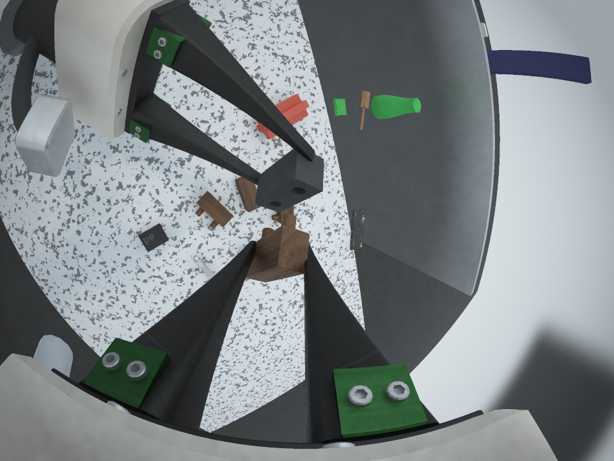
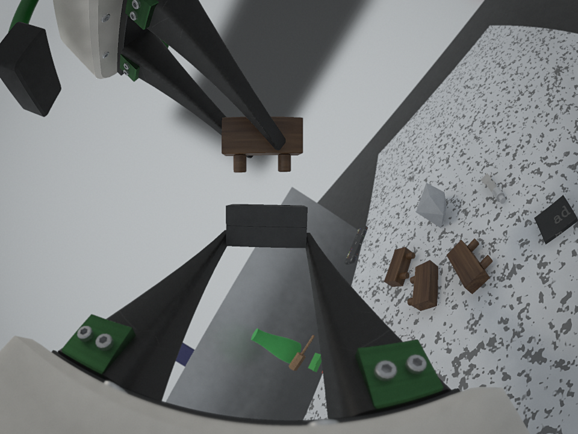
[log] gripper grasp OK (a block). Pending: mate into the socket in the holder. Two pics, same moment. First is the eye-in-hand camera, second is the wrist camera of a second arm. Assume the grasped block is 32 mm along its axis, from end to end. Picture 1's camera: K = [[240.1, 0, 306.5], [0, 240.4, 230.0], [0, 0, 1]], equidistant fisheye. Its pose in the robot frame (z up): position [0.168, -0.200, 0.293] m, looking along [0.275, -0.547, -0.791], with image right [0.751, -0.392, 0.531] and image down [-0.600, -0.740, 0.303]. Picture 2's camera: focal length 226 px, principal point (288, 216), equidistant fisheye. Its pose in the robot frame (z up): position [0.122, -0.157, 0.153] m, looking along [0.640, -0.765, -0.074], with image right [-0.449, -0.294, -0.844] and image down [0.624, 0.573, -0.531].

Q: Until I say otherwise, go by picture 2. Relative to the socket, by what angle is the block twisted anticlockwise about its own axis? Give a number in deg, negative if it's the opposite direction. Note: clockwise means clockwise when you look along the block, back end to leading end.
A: 5.4
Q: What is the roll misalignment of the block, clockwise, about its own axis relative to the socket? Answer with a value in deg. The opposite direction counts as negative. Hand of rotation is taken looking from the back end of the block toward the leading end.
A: -5.4
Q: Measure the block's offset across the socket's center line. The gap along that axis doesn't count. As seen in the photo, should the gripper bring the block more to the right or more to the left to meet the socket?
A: It should bring it more to the right.
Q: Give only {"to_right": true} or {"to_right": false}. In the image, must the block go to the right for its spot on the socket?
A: {"to_right": true}
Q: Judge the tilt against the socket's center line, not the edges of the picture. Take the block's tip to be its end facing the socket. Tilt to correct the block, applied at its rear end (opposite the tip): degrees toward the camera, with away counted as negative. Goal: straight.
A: -4.5°
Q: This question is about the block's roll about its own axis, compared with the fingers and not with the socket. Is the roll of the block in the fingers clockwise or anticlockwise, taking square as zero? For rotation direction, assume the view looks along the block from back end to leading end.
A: Clockwise
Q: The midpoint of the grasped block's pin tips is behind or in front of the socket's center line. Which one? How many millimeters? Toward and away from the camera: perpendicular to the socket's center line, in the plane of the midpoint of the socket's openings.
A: 5 mm in front
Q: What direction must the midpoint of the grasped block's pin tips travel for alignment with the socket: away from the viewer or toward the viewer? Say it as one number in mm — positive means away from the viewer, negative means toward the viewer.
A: 5
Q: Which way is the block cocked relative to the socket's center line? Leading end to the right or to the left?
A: Right
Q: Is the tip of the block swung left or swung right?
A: It's swung right.
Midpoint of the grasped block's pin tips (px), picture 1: (278, 223)
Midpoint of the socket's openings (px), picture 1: (286, 198)
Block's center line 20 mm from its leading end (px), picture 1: (273, 255)
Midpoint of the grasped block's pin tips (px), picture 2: (262, 172)
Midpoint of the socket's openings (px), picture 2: (267, 205)
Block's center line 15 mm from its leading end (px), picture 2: (262, 146)
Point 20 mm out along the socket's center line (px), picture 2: (268, 172)
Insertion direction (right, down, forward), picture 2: [-0.03, 0.99, 0.10]
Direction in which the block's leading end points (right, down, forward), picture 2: [0.00, 0.98, 0.18]
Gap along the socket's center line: 20 mm
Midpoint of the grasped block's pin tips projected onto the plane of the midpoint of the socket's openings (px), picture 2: (261, 205)
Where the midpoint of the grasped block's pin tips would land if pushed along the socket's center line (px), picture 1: (281, 193)
